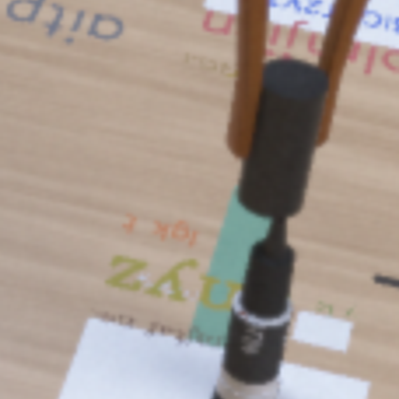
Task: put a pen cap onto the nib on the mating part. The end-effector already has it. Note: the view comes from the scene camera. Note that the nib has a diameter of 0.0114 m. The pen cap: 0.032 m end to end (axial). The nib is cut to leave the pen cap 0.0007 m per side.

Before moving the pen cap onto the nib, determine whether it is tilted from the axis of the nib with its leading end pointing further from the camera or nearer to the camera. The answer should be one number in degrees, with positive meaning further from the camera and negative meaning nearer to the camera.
+2
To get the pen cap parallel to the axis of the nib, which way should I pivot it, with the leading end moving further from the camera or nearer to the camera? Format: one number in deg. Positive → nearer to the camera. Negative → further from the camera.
+2
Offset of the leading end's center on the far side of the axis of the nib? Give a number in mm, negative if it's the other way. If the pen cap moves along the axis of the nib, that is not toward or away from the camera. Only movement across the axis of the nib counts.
+3
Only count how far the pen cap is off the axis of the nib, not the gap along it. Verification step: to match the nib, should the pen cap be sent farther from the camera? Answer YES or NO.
NO
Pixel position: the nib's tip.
(280, 217)
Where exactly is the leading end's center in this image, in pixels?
(270, 198)
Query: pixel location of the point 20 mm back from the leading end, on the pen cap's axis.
(284, 125)
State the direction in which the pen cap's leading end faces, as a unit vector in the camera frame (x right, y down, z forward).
[-0.12, 0.76, 0.64]
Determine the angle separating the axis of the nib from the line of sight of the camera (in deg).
54
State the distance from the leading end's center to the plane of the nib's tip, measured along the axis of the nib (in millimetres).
2
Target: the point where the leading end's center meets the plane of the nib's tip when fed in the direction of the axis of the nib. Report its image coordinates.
(268, 207)
